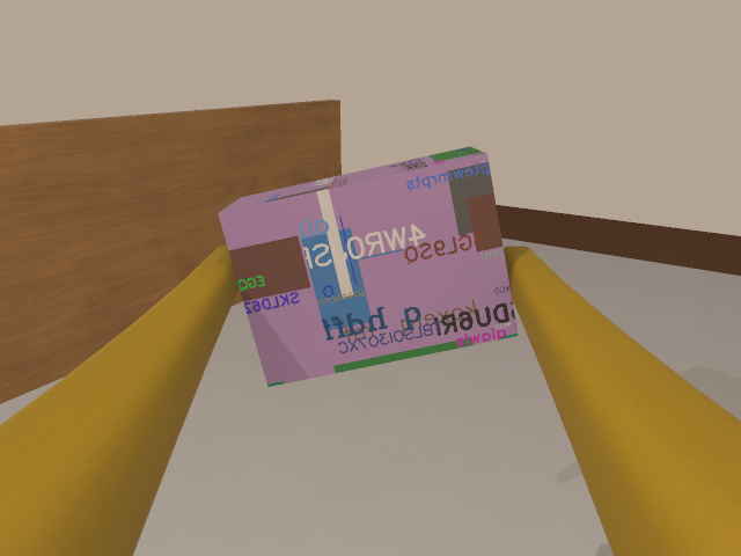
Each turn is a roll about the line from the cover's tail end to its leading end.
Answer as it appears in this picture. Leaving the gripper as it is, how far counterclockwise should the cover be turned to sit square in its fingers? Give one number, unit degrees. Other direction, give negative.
-12

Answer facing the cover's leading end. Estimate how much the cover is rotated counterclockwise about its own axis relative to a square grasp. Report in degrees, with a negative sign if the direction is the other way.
-12

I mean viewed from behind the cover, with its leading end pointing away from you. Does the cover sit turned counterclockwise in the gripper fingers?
Yes

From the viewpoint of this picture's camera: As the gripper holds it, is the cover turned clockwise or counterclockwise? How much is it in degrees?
12° counterclockwise
